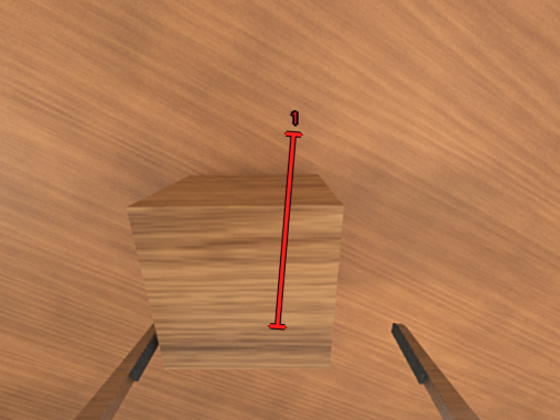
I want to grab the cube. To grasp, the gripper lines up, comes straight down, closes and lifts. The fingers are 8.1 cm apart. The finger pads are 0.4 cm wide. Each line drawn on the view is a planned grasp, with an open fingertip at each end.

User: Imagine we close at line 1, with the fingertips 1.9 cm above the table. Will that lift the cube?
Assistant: Yes
